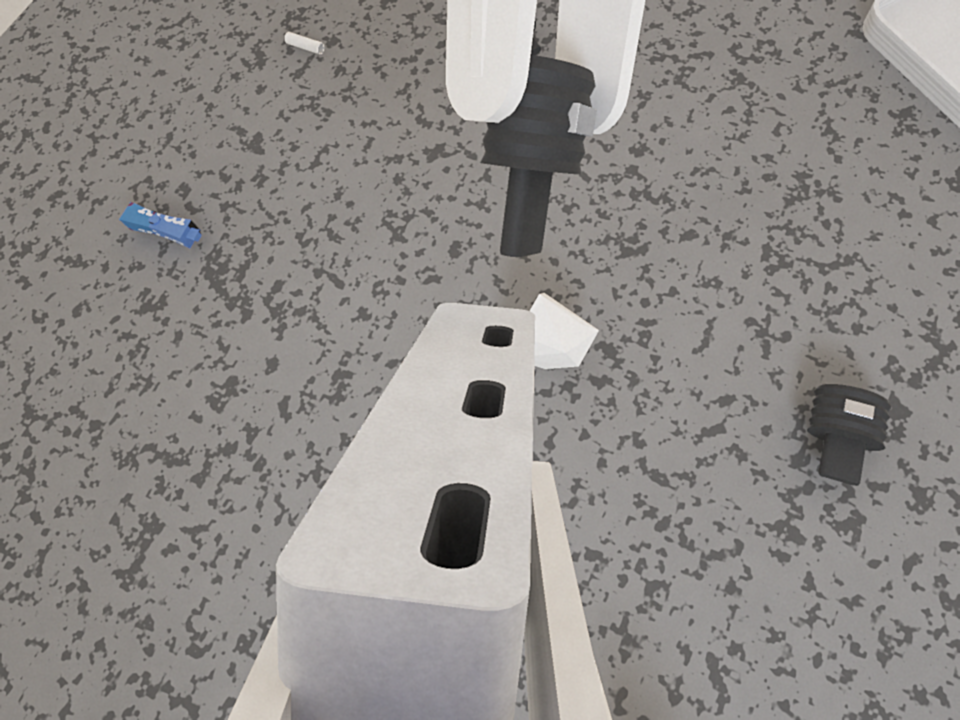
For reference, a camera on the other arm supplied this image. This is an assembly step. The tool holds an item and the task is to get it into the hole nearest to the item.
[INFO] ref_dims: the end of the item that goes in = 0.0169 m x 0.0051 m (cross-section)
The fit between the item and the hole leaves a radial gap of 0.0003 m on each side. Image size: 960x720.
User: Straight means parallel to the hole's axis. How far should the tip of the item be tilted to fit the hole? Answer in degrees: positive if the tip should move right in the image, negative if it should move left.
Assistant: +2°
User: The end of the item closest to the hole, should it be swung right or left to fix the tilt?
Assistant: It should be swung right.
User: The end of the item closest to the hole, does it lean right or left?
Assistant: It leans left.
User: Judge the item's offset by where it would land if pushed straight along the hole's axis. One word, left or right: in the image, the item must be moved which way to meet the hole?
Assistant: left
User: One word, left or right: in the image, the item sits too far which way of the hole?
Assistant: right
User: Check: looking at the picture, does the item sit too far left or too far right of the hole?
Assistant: Too far right
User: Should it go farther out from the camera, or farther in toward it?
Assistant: Farther in toward the camera, 2.1 mm.
